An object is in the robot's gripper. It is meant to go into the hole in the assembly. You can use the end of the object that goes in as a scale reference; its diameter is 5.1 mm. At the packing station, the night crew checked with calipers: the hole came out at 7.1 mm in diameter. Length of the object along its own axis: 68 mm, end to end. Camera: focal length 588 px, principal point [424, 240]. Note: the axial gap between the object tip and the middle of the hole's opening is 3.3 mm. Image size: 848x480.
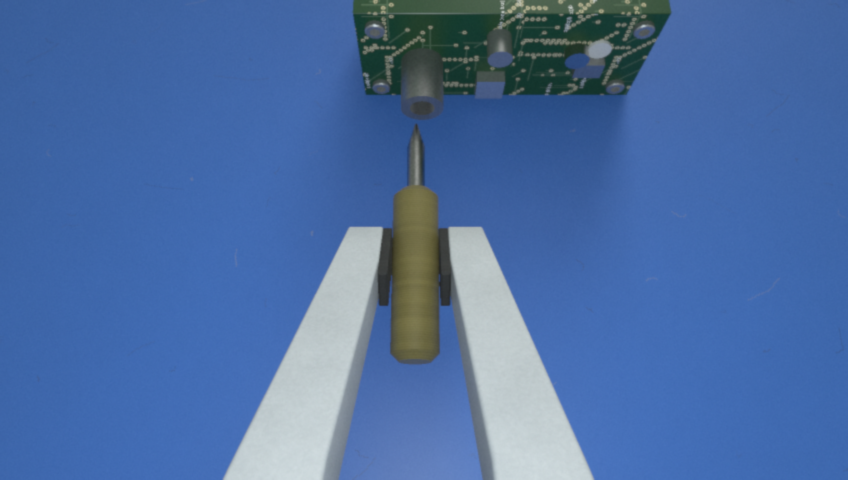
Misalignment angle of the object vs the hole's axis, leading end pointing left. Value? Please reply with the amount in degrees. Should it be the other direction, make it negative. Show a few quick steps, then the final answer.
Leading end at [416, 124]
50 mm back along its center line: [415, 291]
If it were straight, that would be at [415, 291]
The difference has a component of 0.1 px right
At about 3.86 px/mm, that's 0.1 / 3.86 = 0.0 mm
Its tail end leans asin(0.0 / 50) = 0° that way
So: 0

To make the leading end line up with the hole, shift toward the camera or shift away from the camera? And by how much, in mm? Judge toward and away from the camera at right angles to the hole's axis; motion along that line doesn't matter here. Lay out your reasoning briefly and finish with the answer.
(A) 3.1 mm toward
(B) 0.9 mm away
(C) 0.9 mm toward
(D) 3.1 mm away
Leading end at [416, 124], hole at [422, 108]
Gap along the axis ≈ 3.3 mm
Pushed straight in, it lands at [416, 114]
Its miss has a component of 6.1 px away from the camera
Scale that way ≈ 1.94 px/mm
Offset = 6.1 / 1.94 = 3.1 mm
So: A

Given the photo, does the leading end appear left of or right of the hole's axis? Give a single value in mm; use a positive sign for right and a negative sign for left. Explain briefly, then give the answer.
Leading end at [416, 124], hole at [422, 108]
Gap along the axis ≈ 3.3 mm
Pushed straight in, it lands at [416, 114]
Its miss has a component of 5.8 px left
Scale that way ≈ 3.47 px/mm
Offset = 5.8 / 3.47 = 1.7 mm
So: -1.7

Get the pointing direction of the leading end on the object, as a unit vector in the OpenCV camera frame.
[0.00, -0.93, 0.36]

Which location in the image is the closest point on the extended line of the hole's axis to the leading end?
[422, 118]
